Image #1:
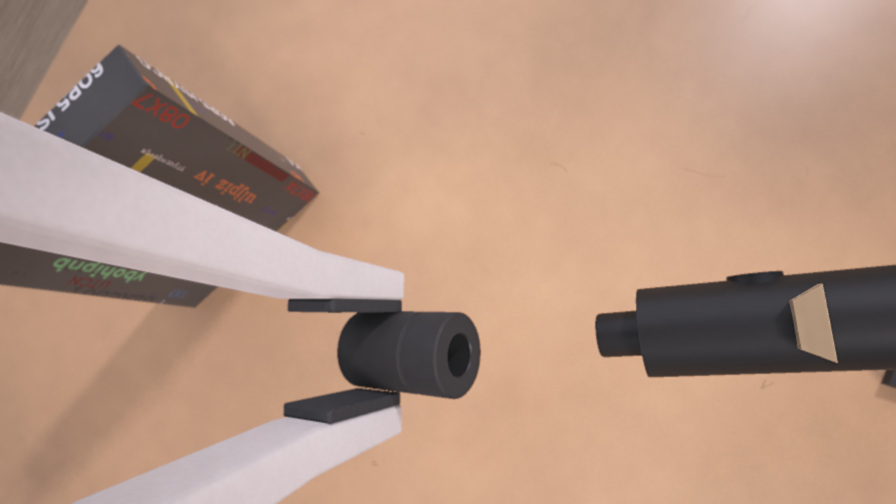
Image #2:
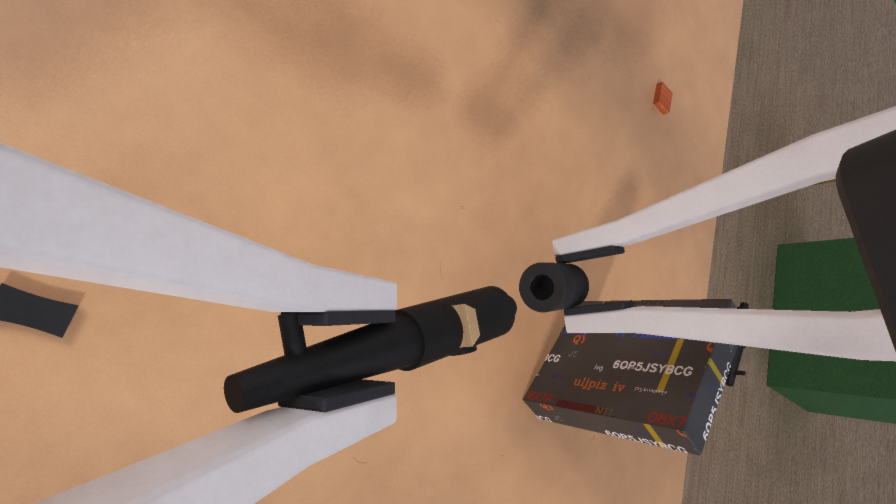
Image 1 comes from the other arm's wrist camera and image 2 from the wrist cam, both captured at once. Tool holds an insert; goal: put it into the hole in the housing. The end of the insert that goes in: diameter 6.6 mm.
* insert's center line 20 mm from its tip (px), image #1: (752, 325)
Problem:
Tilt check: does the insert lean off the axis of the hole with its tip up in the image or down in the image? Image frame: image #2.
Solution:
up
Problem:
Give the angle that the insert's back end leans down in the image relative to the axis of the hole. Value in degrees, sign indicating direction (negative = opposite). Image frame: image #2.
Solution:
6
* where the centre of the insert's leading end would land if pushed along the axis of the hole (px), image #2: (542, 302)
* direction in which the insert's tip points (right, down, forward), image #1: [-0.89, 0.14, 0.44]
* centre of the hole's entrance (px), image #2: (541, 287)
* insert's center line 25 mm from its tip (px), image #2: (446, 326)
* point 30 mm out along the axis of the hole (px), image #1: (635, 367)
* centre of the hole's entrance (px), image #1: (460, 355)
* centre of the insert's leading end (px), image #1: (599, 335)
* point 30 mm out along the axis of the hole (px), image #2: (496, 290)
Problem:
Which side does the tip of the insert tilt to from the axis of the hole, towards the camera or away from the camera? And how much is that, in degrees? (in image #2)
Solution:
7 degrees towards
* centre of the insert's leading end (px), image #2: (506, 306)
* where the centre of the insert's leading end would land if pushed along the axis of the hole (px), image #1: (461, 329)
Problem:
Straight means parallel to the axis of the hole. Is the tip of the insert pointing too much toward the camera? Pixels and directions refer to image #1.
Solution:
Yes
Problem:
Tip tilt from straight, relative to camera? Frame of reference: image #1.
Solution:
7° toward the camera.
